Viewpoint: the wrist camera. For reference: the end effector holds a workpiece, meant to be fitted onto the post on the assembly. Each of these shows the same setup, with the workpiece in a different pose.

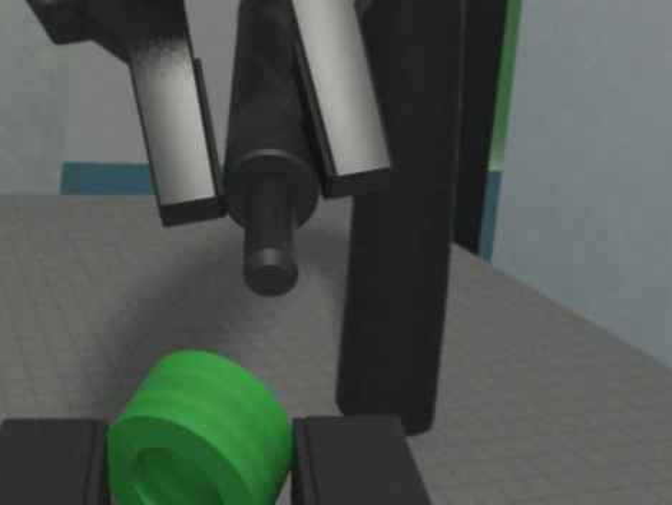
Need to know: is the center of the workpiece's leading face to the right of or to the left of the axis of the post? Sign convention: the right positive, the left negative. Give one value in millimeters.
-5
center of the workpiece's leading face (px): [219, 419]

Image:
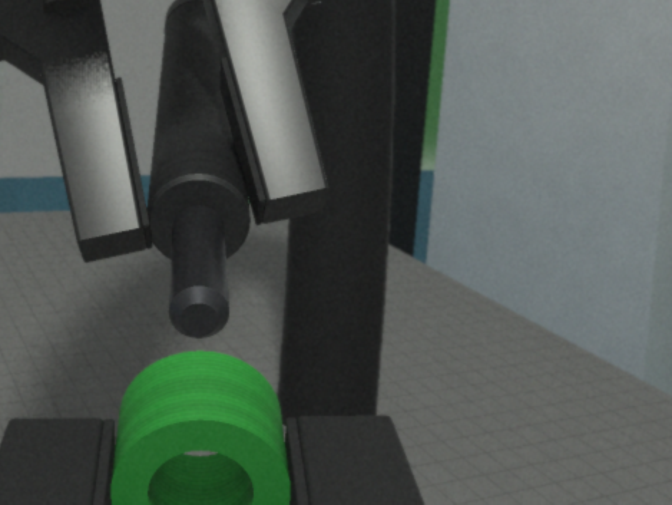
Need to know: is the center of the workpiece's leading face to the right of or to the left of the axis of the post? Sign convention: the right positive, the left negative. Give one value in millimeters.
0
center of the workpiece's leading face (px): [200, 417]

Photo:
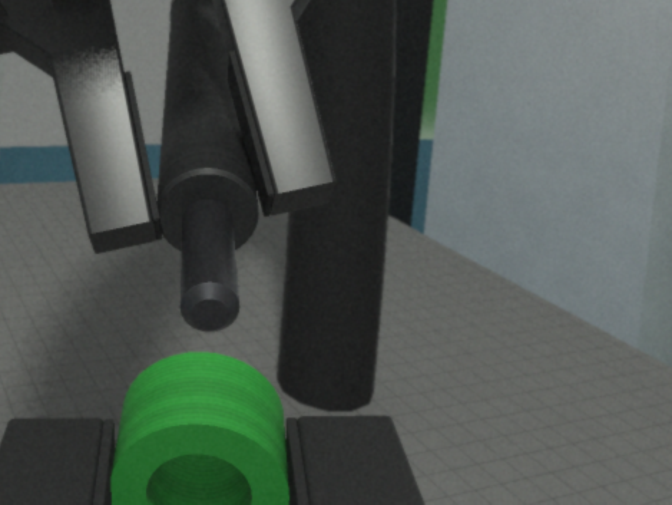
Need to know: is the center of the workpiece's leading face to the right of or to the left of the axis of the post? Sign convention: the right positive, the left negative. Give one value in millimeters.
-1
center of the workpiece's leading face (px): [203, 416]

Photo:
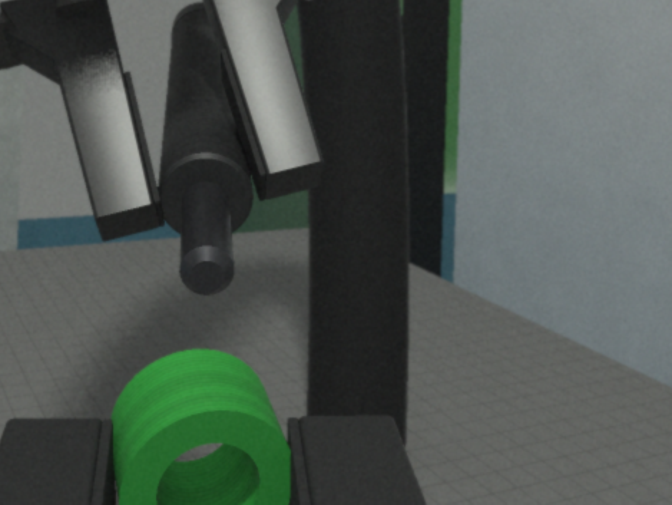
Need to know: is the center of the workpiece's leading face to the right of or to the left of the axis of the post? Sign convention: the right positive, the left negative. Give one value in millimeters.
-2
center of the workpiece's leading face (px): [189, 419]

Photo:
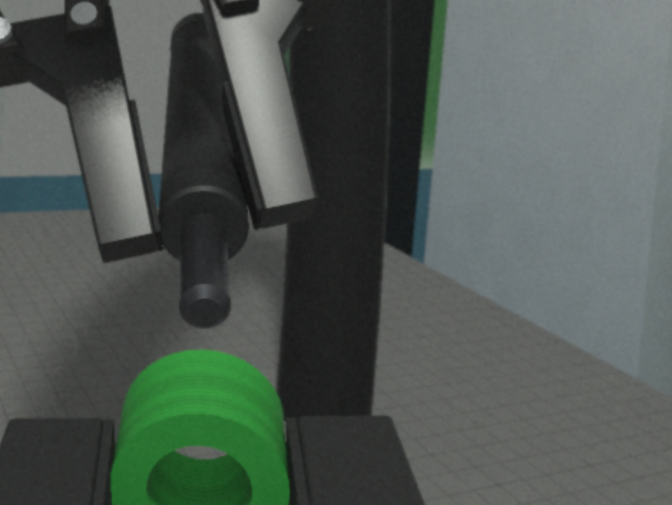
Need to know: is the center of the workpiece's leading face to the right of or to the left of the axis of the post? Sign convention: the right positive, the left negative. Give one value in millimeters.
0
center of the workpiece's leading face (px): [202, 418]

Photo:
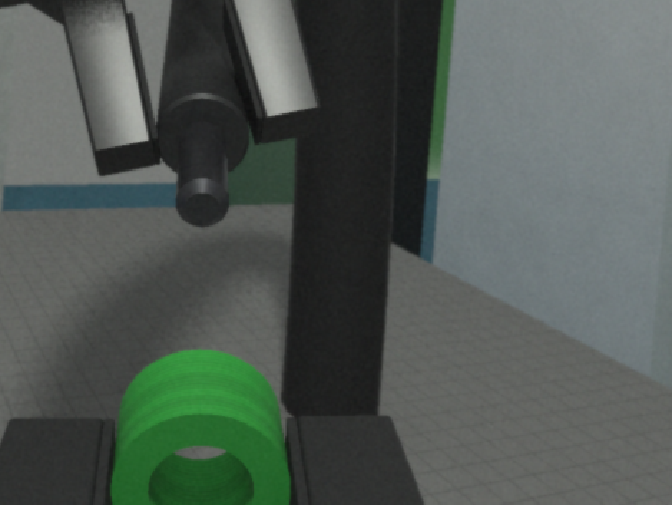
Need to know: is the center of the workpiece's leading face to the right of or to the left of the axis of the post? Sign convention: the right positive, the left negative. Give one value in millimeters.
0
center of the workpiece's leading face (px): [199, 418]

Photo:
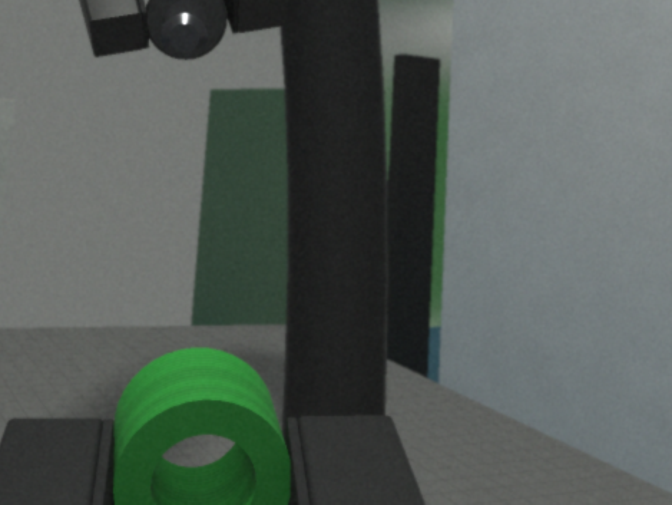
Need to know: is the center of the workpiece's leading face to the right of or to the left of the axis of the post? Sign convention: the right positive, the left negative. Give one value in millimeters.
2
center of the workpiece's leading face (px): [194, 422]

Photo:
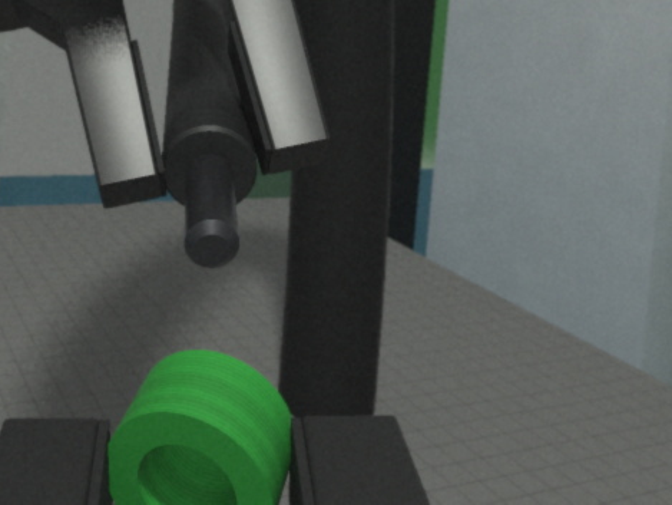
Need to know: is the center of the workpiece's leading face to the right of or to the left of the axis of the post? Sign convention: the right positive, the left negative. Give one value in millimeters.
0
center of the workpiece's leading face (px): [216, 419]
